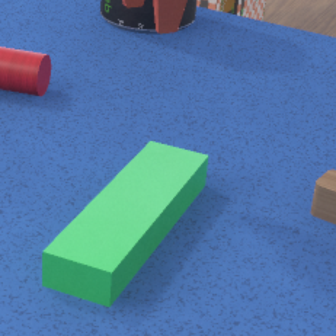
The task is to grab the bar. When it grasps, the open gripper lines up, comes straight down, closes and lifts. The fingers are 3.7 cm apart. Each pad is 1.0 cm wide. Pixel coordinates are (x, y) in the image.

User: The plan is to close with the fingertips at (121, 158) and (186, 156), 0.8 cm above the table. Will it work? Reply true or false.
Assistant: false
